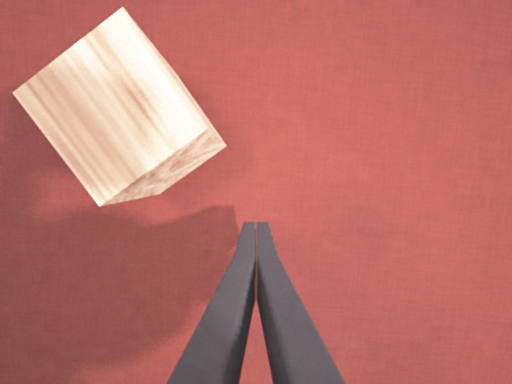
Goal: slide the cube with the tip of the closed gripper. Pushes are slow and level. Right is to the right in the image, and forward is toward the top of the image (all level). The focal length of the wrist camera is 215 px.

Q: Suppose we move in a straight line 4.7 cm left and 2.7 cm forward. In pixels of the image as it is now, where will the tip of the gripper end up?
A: (135, 175)

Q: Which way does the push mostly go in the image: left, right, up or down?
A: left

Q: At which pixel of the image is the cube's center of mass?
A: (146, 125)

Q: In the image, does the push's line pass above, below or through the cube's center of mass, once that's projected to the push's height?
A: Below it

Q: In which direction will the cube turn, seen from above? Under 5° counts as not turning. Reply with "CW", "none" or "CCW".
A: CW
